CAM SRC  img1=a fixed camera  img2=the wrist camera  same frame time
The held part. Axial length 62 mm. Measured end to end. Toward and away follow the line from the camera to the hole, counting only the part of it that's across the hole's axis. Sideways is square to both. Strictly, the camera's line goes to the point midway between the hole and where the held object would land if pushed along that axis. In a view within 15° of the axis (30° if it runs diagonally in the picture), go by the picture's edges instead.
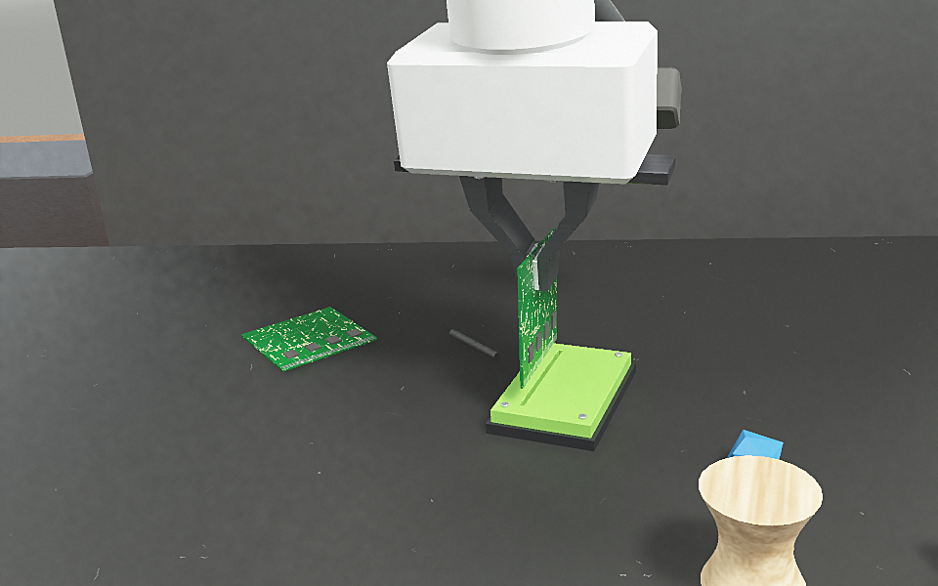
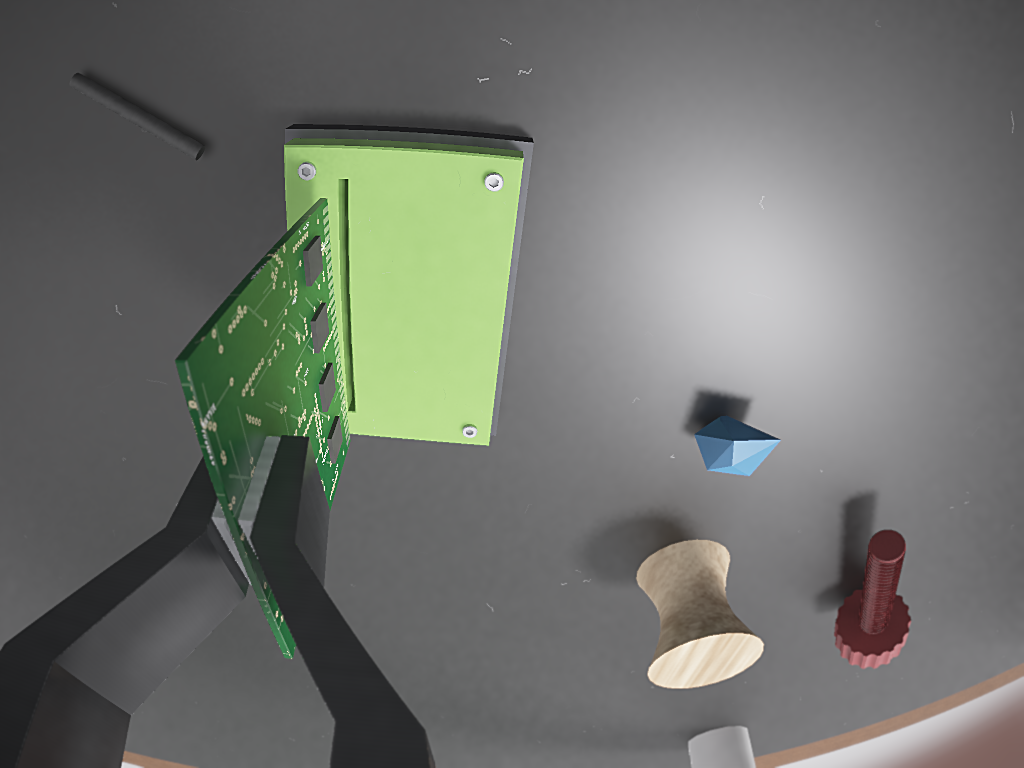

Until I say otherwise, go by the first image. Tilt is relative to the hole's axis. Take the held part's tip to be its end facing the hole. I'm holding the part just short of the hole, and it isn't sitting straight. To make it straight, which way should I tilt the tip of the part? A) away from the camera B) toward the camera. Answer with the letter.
A
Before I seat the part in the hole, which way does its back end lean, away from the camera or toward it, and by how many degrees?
Away from the camera, by 2 degrees.
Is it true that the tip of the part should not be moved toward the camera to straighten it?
Yes
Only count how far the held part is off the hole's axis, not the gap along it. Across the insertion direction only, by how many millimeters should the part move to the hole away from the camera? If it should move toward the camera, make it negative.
+1 mm
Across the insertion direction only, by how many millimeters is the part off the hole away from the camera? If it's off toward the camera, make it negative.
-1 mm
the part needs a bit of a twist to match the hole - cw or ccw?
cw
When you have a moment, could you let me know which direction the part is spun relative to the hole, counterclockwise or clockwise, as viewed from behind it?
Counterclockwise
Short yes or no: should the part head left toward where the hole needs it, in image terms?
No
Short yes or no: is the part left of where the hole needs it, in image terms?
Yes
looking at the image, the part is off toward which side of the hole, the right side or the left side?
the left side
